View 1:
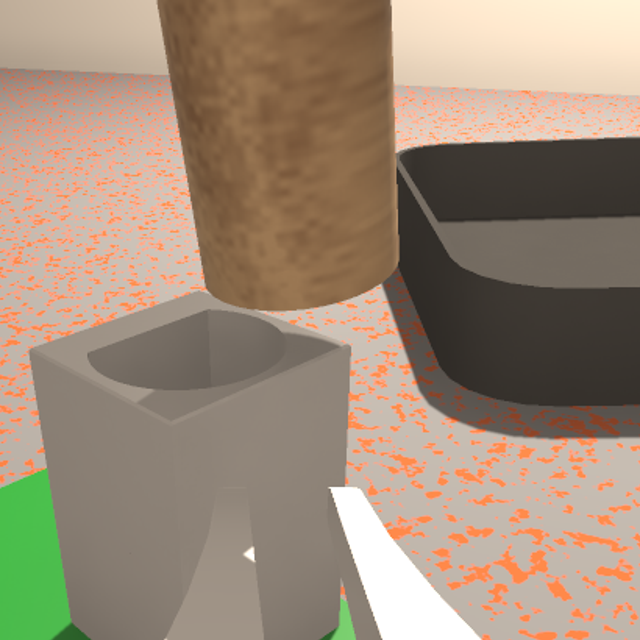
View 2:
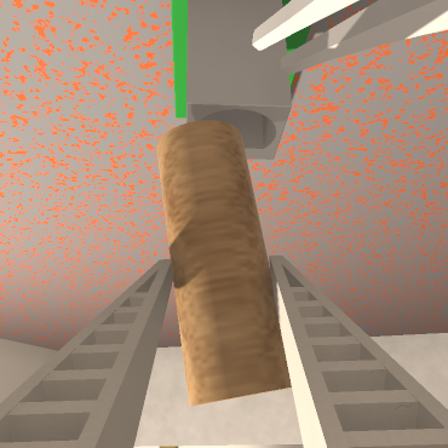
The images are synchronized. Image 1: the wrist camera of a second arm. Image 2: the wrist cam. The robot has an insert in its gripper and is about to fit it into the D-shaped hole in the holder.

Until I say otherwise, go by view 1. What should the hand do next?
Tilt the insert's back end 6° to the right and 6° further from the camera, pivoting on its leading end. Twist it 6° clockwise, as seen from its back end. Shift the insert 16.5 mm to the left. Then push it straight in.
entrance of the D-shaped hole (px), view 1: (187, 345)
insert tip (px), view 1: (299, 264)
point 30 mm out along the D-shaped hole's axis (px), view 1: (174, 133)
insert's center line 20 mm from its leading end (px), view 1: (284, 120)
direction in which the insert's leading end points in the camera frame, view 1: [0.16, 0.80, 0.58]
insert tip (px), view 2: (199, 145)
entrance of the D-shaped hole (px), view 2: (234, 134)
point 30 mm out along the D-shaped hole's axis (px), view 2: (237, 212)
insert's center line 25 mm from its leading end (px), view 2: (211, 217)
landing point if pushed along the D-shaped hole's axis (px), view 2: (199, 115)
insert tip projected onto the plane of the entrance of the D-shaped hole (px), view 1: (298, 340)
